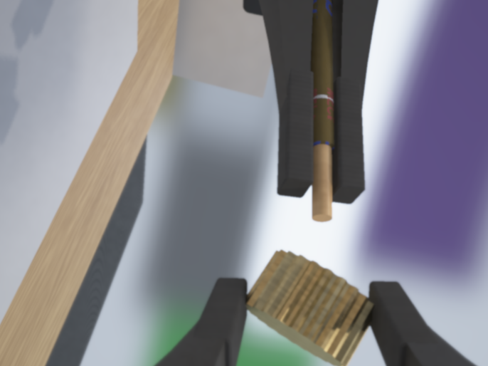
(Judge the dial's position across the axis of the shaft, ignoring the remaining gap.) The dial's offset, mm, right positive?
0.6 mm
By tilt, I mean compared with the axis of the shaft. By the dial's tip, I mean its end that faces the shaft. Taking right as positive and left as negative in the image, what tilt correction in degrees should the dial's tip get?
-31°
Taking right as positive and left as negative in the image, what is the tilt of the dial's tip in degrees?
31°
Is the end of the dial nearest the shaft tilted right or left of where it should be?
right
